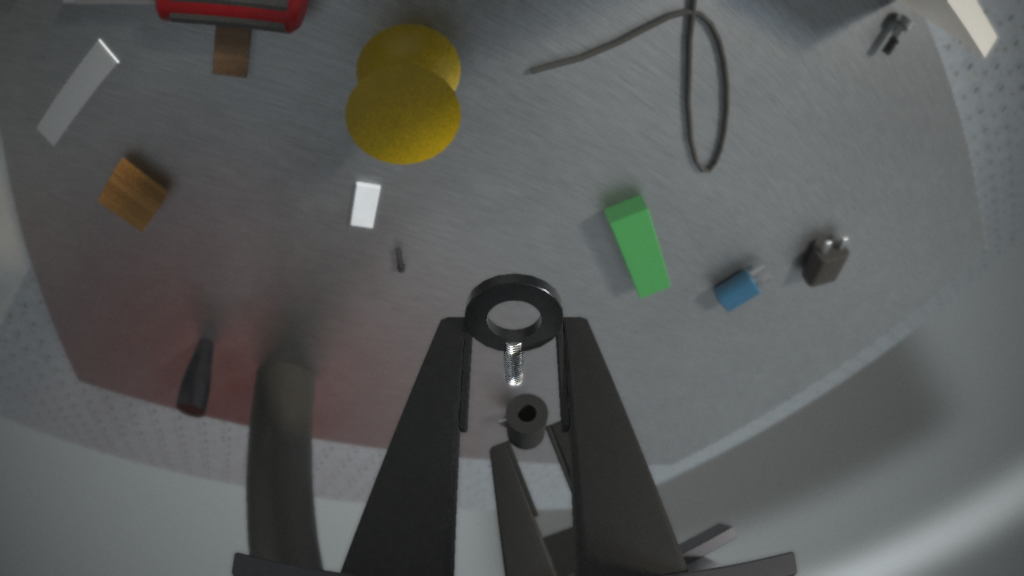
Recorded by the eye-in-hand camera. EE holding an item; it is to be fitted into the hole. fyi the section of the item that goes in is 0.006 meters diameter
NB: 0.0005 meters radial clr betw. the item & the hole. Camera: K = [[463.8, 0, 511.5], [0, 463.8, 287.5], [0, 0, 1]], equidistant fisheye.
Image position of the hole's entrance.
(526, 413)
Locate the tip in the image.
(513, 378)
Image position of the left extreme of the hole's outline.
(517, 412)
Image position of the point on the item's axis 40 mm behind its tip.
(514, 279)
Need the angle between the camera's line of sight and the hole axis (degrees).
19°
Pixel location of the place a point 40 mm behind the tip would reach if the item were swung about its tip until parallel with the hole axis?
(512, 309)
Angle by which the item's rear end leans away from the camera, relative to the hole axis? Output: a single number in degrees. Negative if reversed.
13
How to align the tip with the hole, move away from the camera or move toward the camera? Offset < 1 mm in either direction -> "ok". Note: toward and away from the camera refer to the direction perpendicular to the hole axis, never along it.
ok
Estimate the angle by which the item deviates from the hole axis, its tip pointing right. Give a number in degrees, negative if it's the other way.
0
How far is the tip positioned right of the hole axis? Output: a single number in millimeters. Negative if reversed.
-4.8
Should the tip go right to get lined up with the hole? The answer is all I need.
yes
